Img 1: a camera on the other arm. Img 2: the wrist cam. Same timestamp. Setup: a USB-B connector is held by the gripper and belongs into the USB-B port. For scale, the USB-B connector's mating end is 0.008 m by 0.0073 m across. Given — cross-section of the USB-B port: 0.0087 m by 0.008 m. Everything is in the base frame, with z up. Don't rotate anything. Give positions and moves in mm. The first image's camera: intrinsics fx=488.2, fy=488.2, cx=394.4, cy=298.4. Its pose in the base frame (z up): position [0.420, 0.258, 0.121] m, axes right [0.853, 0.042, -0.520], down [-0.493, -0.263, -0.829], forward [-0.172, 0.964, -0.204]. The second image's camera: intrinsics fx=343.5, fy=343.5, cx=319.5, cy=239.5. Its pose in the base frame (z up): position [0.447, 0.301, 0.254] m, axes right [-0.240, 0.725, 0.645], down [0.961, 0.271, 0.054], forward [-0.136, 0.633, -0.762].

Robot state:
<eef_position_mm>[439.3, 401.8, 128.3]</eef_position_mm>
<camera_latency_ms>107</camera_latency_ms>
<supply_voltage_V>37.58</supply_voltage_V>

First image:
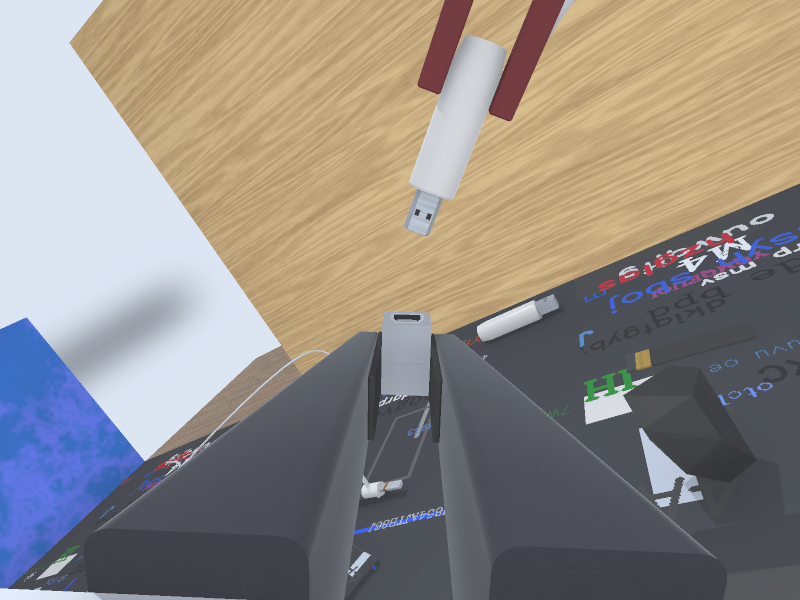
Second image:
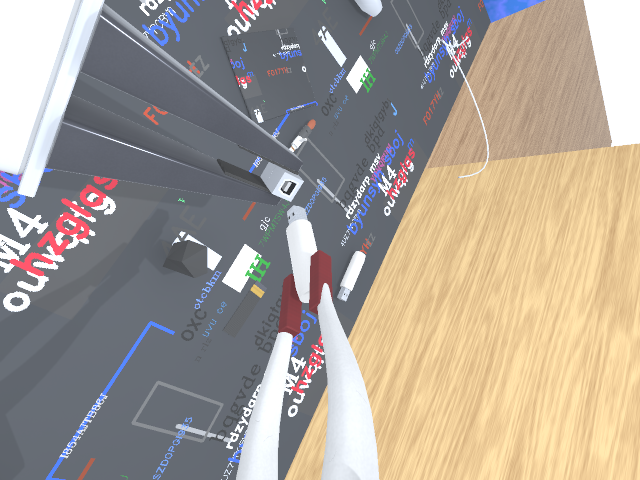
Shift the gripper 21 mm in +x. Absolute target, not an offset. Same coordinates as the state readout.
[460.3, 401.8, 128.3]

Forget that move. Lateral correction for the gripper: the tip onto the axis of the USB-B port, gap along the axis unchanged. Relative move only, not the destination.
[-1.7, 6.8, 1.1]
